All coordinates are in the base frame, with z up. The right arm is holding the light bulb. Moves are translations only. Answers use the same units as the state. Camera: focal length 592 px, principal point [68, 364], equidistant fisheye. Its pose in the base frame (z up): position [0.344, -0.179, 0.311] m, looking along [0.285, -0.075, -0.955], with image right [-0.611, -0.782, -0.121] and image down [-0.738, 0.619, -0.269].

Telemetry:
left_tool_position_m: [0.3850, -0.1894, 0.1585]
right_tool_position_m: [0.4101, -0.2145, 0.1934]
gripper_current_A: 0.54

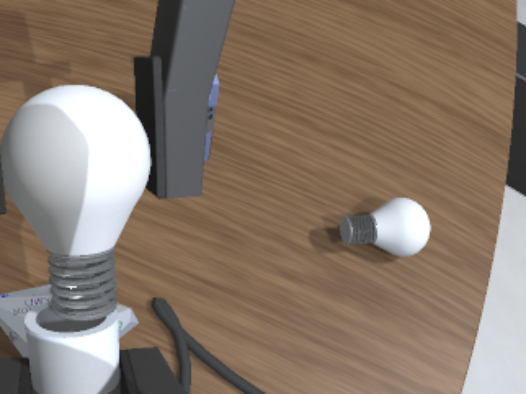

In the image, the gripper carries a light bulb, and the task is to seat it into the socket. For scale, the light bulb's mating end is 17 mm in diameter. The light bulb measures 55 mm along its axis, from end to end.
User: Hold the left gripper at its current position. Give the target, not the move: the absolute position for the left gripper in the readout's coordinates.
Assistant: [0.3850, -0.1894, 0.1585]
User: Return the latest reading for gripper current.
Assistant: 0.54 A
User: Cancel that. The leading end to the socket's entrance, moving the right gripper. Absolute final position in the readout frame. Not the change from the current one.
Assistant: [0.4103, -0.2104, 0.1940]
